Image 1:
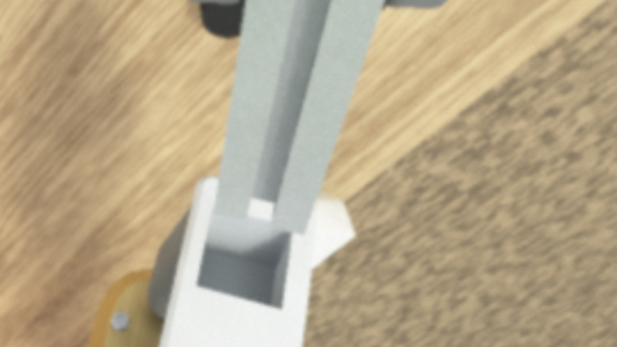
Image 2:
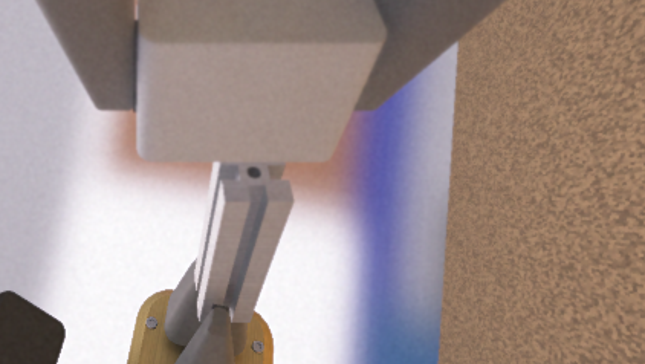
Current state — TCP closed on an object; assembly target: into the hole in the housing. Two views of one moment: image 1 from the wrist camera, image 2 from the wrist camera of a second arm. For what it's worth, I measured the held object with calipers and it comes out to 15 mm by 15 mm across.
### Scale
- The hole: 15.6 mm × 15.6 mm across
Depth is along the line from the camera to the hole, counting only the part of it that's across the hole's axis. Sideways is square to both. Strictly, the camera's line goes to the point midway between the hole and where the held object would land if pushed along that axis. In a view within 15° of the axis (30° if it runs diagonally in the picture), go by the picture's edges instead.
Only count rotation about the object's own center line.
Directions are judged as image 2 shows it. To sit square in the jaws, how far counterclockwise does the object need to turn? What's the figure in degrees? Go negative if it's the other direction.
-13
